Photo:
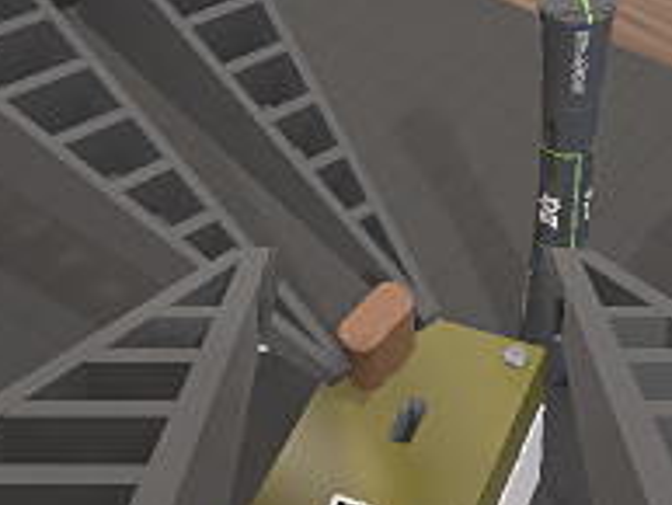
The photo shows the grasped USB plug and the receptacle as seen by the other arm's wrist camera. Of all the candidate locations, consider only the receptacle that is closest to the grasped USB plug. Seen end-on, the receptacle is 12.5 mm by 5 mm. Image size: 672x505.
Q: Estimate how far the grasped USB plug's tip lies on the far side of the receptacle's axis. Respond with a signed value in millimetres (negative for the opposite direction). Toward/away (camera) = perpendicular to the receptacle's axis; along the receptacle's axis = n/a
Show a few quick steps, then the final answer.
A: Lower end at [383, 380], receptacle at [408, 420]
Gap along the axis ≈ 11.4 mm
Pushed straight in, it lands at [385, 412]
Its miss has a component of 9.2 px farther from the camera
Scale that way ≈ 3.43 px/mm
Offset = 9.2 / 3.43 = 2.7 mm
Answer: 2.7
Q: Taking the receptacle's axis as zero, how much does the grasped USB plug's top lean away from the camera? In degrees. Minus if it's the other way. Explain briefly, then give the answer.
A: Lower end at [383, 380]
30 mm back along its center line: [377, 326]
If it were straight, that would be at [379, 287]
The difference has a component of 33.6 px closer to the camera
At about 3.52 px/mm, that's 33.6 / 3.52 = 9.5 mm
Its top leans asin(9.5 / 30) = 18° that way, so its lower end points farther from the camera
Answer: -18
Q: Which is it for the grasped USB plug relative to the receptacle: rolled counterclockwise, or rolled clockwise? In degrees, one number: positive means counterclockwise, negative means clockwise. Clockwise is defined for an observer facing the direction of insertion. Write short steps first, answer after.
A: Across its lower end, its midline runs from [365, 399] to [401, 361]
Matched to the receptacle, that would run from [373, 403] to [393, 356]
So it's rolled about 21° clockwise
Answer: -21
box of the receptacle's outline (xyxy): [387, 397, 428, 444]
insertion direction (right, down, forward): [0.02, 0.70, 0.71]
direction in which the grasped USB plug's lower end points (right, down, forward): [0.03, 0.44, 0.90]
